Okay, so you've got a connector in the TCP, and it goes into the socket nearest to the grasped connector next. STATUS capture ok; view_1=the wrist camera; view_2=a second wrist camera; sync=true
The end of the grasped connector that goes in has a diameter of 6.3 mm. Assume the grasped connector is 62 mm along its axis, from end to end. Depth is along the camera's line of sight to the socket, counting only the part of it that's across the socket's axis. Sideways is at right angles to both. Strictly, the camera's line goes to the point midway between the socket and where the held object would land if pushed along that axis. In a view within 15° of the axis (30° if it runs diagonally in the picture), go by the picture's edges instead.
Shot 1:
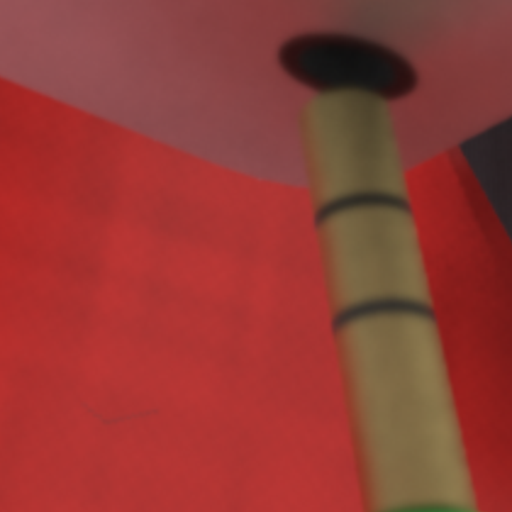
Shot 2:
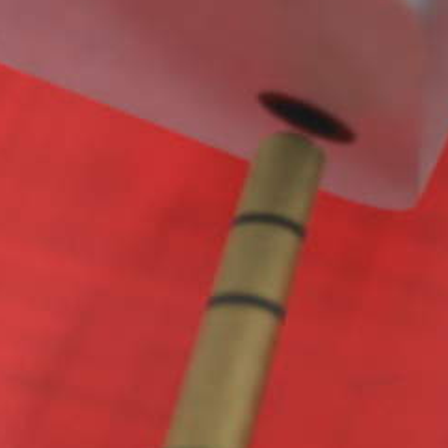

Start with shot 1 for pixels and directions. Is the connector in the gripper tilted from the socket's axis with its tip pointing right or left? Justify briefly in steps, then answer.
Tip at (340, 103)
20 mm back along its center line: (392, 372)
If it were straight, that would be at (284, 373)
The difference has a component of 105.3 px right
At about 16.51 px/mm, that's 105.3 / 16.51 = 6.4 mm
Its rear end leans asin(6.4 / 20) = 19° that way, so its tip points left
=> Left
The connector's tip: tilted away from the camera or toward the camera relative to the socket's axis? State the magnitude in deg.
Away, 8°
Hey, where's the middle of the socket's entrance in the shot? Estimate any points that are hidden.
(346, 68)
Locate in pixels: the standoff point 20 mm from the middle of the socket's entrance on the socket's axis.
(291, 330)
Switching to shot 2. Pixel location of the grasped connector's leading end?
(293, 145)
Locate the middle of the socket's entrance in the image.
(306, 118)
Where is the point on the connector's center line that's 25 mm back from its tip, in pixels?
(218, 410)
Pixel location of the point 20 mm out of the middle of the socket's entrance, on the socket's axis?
(198, 317)
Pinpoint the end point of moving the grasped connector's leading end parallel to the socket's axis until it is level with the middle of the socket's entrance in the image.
(308, 118)
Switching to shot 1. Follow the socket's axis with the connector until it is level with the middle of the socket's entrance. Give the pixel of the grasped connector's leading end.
(348, 68)
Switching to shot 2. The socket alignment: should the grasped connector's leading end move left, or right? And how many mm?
Left, 0.1 mm
